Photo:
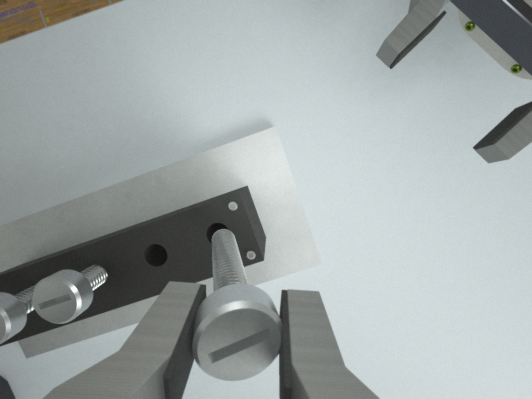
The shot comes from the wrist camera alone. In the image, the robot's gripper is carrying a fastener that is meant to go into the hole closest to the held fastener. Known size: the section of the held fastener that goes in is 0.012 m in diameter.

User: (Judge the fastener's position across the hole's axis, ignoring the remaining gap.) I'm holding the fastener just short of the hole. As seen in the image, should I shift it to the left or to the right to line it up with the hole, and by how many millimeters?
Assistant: To the left, 4.4 mm
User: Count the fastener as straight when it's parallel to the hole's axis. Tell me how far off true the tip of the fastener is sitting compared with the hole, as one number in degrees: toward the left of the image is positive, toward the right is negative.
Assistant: 14°
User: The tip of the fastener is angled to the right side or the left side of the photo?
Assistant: It is angled to the left side.
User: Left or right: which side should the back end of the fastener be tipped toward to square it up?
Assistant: Left
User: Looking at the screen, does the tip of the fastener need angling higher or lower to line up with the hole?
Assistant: Lower
